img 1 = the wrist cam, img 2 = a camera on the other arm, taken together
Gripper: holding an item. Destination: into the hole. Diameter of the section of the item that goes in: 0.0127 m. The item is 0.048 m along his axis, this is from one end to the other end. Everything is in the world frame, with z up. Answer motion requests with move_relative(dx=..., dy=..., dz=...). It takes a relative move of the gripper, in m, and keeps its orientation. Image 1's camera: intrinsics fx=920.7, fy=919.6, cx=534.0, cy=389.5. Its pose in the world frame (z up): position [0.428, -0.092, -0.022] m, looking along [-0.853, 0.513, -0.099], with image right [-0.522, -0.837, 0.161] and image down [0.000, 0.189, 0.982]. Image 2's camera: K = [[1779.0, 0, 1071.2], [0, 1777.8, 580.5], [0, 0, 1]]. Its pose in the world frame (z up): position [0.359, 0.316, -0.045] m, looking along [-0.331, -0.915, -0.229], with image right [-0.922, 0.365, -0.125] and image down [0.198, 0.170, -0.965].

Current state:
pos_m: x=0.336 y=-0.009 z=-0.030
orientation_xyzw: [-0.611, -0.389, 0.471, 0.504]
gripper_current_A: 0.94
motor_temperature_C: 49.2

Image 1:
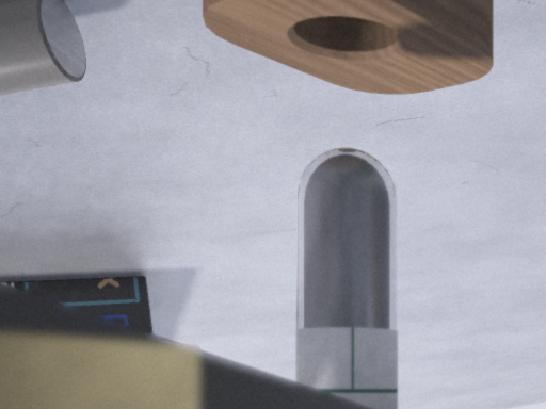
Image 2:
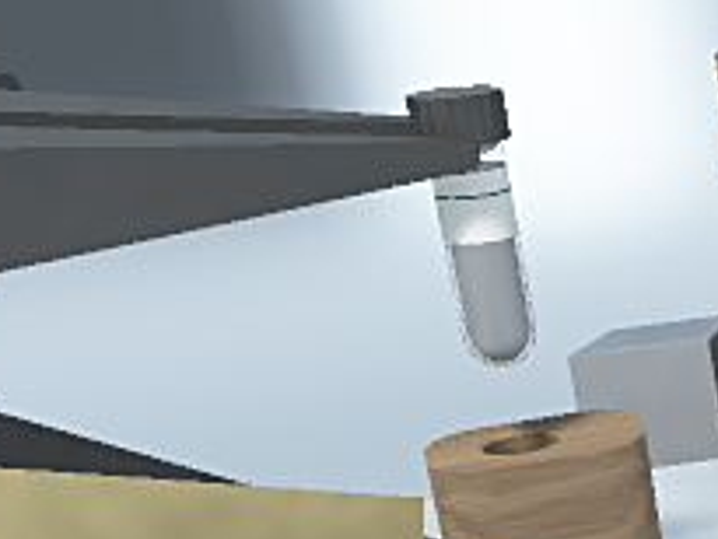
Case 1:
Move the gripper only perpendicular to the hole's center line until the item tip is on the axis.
move_relative(dx=0.000, dy=0.000, dz=0.000)
